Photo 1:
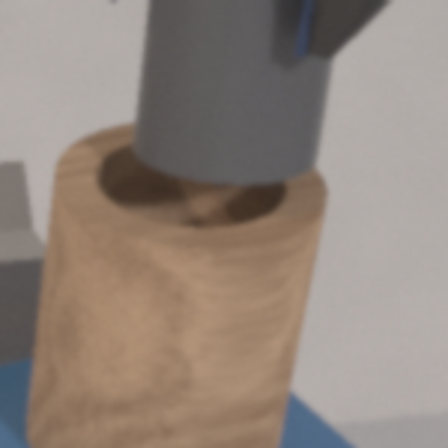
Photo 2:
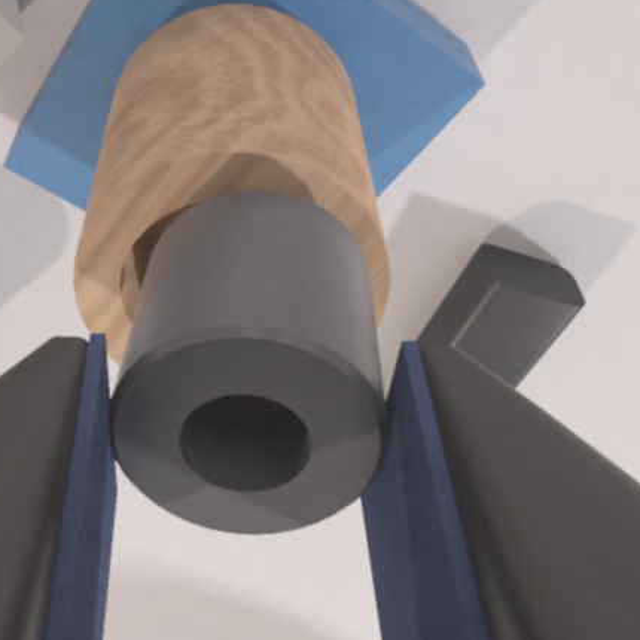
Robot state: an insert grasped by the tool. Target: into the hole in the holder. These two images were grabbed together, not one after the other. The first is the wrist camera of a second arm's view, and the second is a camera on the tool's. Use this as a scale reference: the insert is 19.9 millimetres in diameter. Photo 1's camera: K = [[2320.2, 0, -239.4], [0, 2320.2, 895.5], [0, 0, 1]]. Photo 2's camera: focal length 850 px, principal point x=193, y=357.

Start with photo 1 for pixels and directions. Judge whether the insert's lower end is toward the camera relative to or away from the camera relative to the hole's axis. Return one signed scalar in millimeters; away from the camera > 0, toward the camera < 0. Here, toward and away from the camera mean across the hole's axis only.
1.7
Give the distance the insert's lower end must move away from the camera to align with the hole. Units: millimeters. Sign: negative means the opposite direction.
-1.7
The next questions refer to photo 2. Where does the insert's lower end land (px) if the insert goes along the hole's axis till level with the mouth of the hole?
x=256, y=271
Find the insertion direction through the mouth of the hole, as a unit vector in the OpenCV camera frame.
[0.04, -0.68, 0.73]
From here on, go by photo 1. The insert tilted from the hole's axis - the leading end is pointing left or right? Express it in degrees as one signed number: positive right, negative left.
1
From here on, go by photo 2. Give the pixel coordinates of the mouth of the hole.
x=230, y=293
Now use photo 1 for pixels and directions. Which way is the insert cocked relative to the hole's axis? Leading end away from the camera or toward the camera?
toward
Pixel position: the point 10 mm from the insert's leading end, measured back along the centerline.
x=237, y=57
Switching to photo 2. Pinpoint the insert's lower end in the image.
x=257, y=292
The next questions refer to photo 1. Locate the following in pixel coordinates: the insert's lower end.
x=224, y=151
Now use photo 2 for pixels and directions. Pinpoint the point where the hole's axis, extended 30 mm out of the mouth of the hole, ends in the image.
x=226, y=570
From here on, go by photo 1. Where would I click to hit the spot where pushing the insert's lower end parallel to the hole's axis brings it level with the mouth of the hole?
x=220, y=177
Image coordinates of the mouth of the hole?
x=190, y=181
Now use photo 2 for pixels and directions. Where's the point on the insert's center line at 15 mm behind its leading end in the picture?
x=248, y=400
